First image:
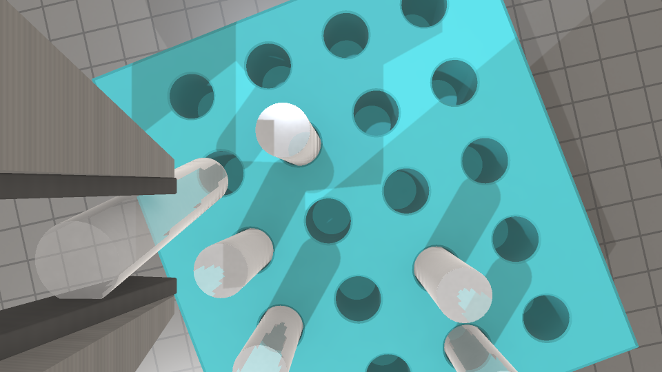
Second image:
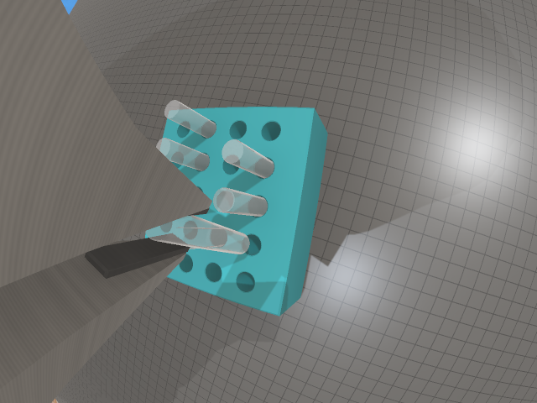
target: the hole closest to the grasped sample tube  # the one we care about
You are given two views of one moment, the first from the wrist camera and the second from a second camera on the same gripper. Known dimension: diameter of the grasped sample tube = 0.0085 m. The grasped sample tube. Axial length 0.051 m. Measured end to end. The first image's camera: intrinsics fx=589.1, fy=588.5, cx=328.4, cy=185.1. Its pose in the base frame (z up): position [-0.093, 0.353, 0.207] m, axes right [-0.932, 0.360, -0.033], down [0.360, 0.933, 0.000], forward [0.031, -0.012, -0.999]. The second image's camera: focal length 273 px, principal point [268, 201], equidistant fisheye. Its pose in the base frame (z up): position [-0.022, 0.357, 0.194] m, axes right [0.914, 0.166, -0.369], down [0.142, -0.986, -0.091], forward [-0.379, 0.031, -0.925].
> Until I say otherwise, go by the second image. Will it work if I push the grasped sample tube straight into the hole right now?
Not yet. Tilt the grasped sample tube's tail end 7° down in the image and 7° away from the camera, pivoting on its tip. Shift the grasped sample tube 1.1 mm down in the image and 1.0 mm away from the camera. Then push it straight in.
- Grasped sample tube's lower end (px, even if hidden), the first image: [206, 179]
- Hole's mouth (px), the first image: [220, 173]
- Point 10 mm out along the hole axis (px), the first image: [209, 172]
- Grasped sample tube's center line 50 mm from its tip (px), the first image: [82, 259]
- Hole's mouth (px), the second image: [250, 245]
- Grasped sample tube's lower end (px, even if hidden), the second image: [240, 243]
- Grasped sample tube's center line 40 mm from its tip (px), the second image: [183, 229]
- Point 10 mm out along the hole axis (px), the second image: [240, 246]
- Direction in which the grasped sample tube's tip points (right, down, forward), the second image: [0.27, 0.23, 0.93]
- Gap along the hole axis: 11.7 mm
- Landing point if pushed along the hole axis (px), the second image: [252, 242]
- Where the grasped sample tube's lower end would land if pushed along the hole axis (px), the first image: [220, 180]
